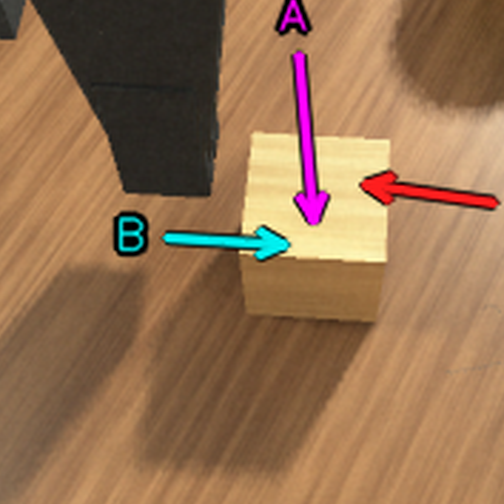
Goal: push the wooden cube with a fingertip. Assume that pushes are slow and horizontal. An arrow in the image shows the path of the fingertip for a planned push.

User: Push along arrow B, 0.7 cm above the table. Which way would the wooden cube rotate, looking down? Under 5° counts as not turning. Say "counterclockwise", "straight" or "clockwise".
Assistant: straight
